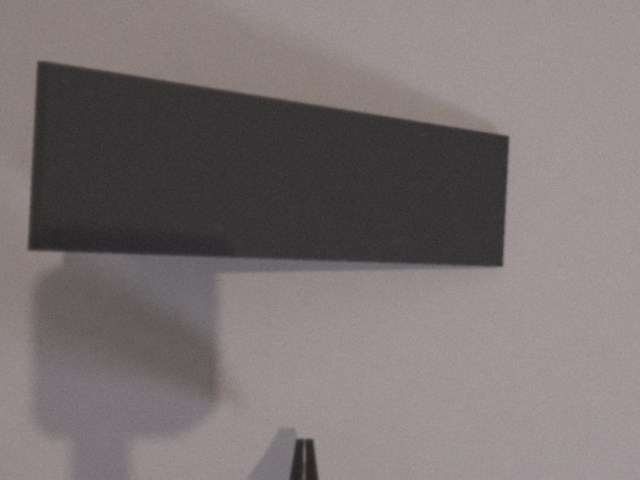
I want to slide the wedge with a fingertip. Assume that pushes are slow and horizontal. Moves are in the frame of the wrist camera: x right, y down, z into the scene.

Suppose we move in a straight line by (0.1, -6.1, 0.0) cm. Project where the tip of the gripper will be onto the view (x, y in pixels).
(306, 209)

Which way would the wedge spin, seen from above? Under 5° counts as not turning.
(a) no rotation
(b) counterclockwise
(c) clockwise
b
